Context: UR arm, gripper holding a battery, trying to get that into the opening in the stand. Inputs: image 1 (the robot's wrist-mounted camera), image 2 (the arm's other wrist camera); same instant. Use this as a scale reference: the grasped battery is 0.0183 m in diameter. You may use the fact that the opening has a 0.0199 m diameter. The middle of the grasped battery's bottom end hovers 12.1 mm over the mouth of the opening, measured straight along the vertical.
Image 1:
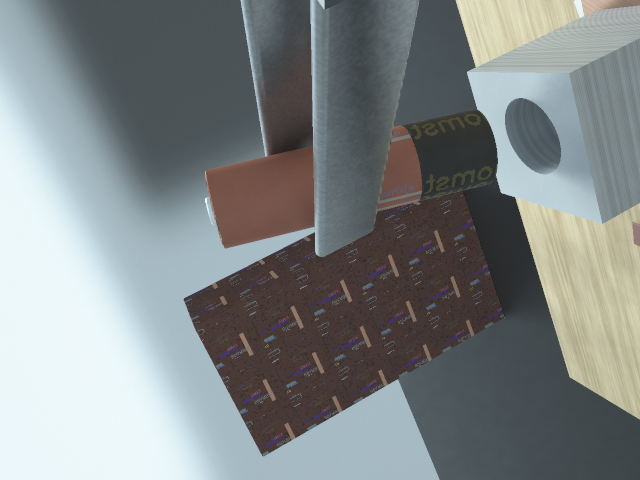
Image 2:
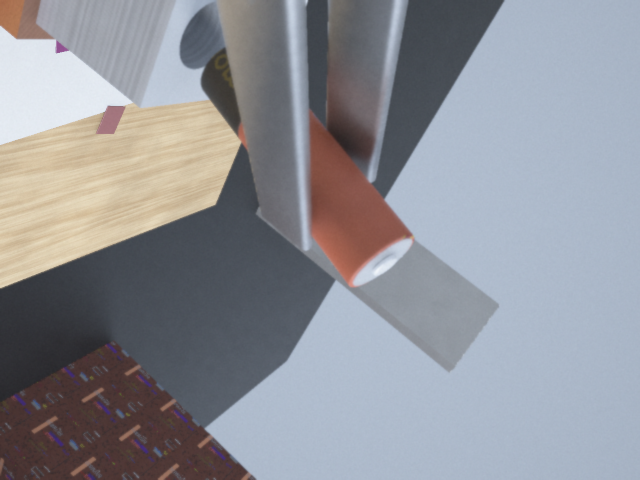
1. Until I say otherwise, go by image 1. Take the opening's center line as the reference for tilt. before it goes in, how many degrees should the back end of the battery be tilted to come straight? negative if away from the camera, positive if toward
+5°
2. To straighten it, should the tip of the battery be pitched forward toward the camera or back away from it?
The tip should be pitched back away from the camera.
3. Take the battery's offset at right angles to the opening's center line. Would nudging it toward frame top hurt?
Yes
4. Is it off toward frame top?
Yes
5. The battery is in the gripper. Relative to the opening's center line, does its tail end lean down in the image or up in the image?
Up
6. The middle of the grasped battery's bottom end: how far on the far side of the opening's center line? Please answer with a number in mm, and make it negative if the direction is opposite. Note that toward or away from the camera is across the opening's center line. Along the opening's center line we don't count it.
1
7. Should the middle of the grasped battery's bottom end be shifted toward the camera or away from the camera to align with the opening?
Toward
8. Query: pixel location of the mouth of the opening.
[531, 136]
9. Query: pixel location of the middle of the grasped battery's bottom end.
[481, 146]
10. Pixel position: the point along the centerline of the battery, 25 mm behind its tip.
[381, 170]
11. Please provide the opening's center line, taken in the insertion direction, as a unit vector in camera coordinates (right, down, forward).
[0.87, -0.45, 0.20]
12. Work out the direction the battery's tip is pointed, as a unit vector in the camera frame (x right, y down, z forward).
[0.96, -0.24, 0.11]
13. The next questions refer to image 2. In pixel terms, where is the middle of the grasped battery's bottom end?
[230, 68]
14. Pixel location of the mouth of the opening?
[207, 36]
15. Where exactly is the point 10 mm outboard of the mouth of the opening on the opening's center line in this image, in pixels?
[234, 56]
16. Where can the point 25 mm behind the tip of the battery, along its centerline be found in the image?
[284, 137]
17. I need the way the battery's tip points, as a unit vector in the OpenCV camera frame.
[-0.57, -0.76, 0.32]
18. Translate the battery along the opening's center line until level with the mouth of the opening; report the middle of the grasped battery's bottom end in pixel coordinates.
[197, 44]
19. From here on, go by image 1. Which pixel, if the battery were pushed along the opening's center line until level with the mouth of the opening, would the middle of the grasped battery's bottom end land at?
[522, 125]
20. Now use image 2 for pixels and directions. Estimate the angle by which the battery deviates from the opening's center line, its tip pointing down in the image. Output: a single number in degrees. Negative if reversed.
-13
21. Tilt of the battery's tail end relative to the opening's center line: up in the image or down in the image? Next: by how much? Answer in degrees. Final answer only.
13 deg down
